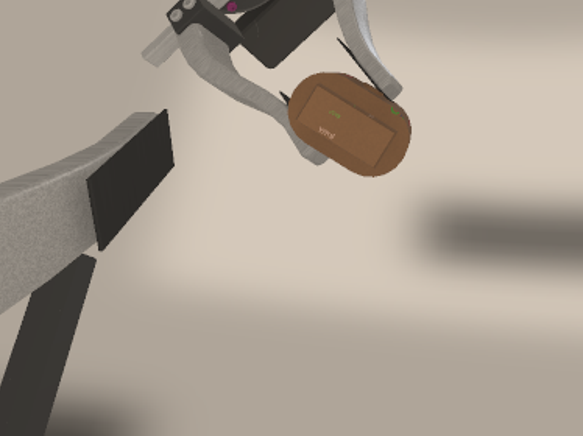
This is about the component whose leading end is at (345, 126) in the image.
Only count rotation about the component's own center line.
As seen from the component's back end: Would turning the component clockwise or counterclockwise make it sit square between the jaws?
counterclockwise

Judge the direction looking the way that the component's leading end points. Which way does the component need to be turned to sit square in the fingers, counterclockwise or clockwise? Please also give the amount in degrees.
16° counterclockwise

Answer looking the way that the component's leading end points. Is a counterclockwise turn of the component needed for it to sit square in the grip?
yes

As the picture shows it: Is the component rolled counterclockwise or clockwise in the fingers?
counterclockwise
